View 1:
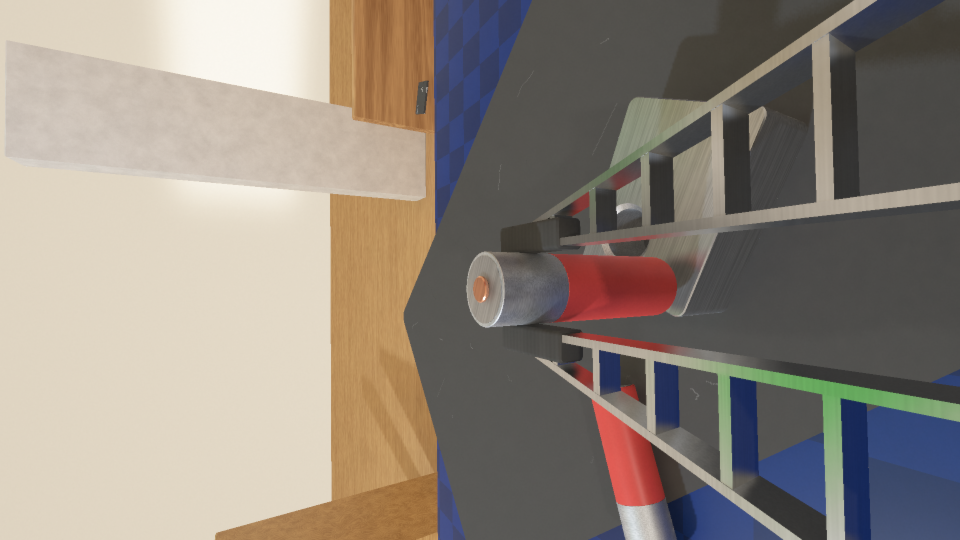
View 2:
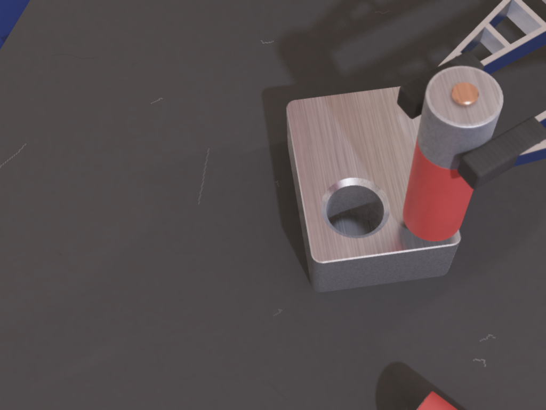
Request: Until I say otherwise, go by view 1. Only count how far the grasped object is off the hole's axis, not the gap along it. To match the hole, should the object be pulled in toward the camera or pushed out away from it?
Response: Pushed out
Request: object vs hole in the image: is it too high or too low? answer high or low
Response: low
